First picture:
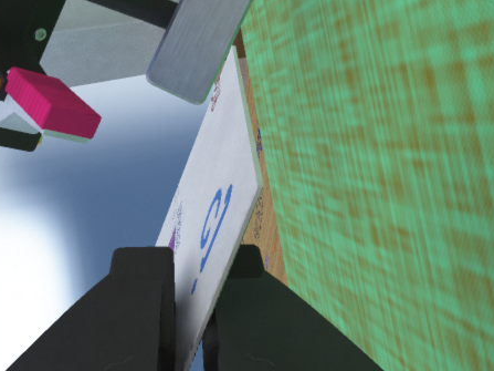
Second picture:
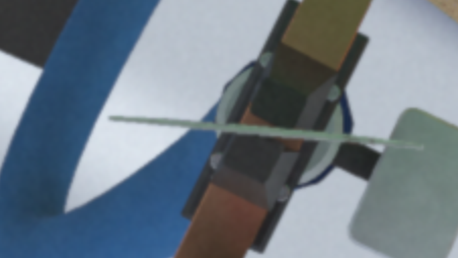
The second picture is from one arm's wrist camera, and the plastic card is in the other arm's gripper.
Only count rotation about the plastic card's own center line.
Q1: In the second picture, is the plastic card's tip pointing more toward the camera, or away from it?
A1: toward

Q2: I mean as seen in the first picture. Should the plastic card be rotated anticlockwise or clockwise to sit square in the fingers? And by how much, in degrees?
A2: anticlockwise, 21.3 degrees
